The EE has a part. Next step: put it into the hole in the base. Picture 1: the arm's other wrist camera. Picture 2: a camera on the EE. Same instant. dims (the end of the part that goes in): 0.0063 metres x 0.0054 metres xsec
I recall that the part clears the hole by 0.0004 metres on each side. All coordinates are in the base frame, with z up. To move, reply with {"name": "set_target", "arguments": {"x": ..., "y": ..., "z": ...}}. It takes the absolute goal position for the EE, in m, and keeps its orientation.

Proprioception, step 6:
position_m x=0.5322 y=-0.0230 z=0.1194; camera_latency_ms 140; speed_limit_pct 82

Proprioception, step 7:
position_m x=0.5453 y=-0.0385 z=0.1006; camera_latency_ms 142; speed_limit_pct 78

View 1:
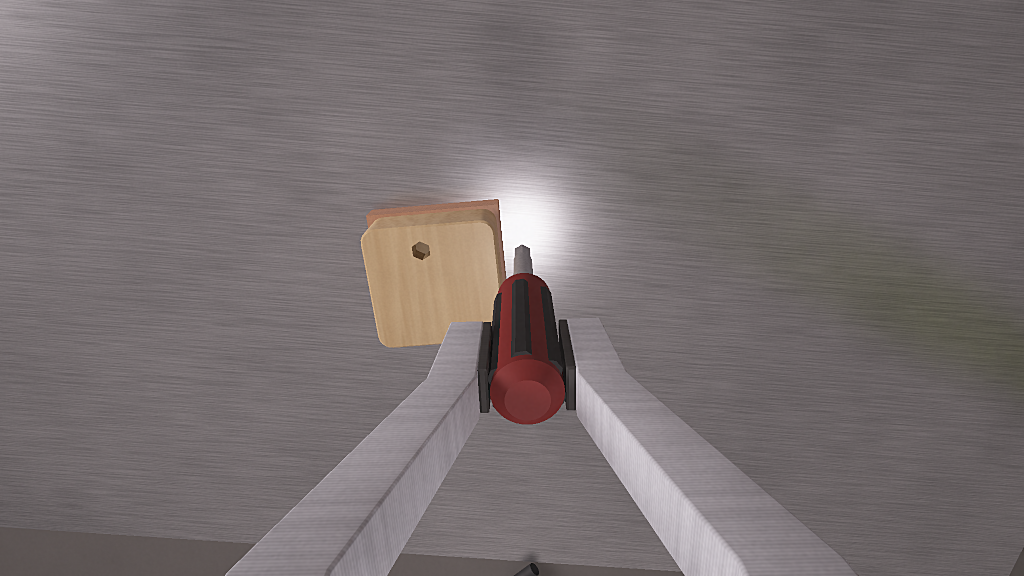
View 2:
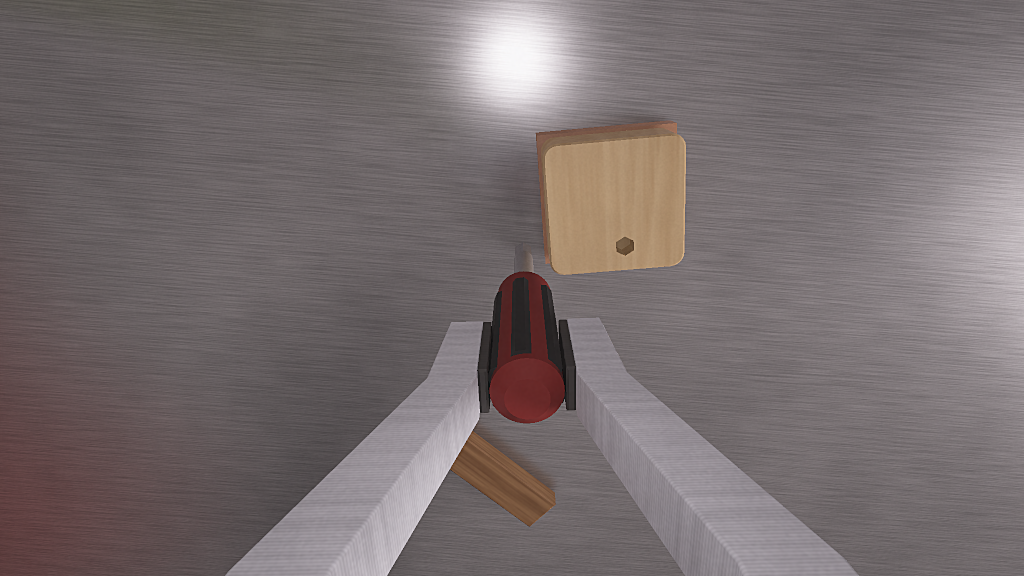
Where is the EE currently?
x=0.5453 y=-0.0385 z=0.1006
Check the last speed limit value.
78%
